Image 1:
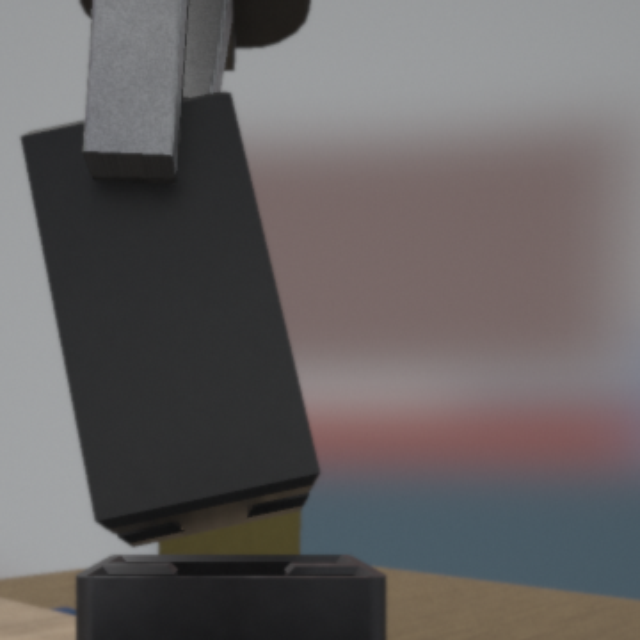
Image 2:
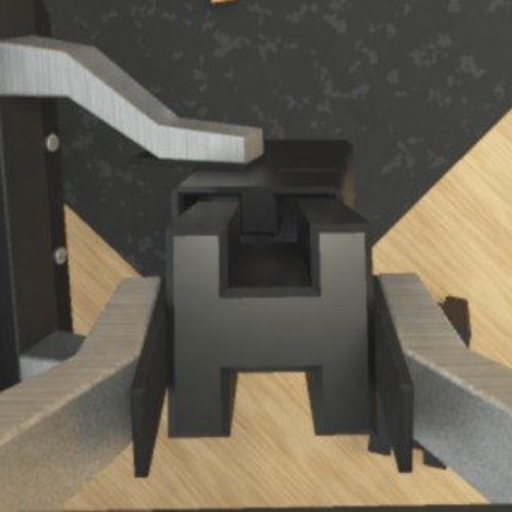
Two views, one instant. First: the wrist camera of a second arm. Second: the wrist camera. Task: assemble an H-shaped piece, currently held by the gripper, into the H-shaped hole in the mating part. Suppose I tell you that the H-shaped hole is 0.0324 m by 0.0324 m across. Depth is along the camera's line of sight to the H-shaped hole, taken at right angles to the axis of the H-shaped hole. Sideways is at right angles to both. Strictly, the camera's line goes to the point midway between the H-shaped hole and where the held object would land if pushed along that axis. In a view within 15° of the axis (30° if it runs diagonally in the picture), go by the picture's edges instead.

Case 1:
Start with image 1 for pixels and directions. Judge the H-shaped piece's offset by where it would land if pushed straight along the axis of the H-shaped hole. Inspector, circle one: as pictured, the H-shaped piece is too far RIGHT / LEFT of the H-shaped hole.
Left
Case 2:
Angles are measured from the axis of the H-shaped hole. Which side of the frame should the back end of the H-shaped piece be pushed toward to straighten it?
Right
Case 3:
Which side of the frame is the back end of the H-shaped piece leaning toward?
Left
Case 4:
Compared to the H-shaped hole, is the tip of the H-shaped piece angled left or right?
Right.
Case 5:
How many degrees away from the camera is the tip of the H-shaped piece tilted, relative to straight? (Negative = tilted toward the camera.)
-9°
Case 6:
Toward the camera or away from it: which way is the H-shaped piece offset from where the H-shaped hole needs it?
Away
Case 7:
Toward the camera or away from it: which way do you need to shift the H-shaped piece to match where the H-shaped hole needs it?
Toward
